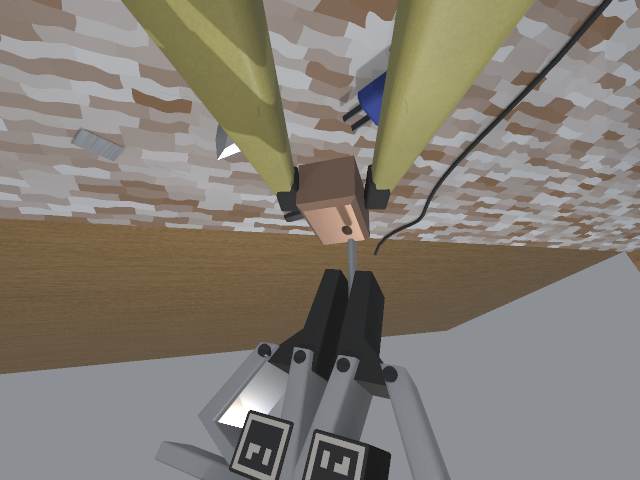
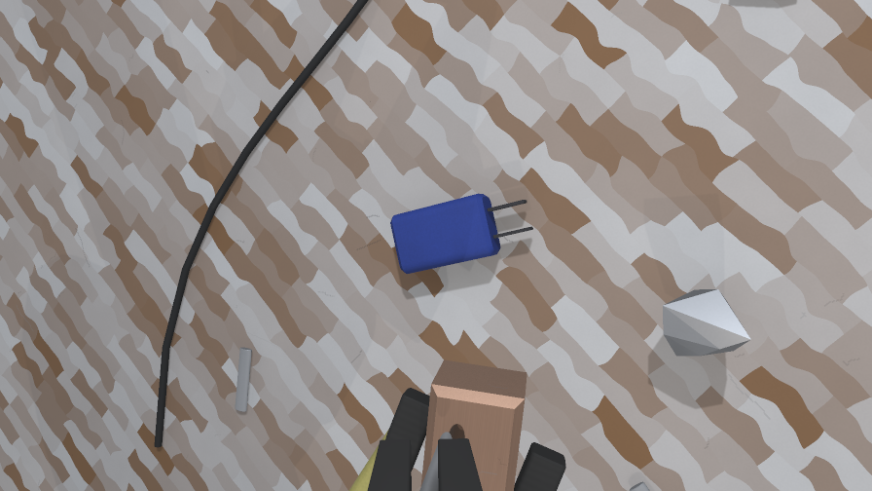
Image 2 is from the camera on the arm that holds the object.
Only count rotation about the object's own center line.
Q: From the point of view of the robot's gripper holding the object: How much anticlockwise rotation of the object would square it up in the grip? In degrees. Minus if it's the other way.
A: 8.4
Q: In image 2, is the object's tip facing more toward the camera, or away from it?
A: away
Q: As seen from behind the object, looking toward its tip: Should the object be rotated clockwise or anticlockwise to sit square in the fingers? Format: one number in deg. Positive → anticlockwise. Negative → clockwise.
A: 8.4
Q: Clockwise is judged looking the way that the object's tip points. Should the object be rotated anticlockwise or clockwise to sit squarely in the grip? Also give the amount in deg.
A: 8.4 degrees anticlockwise
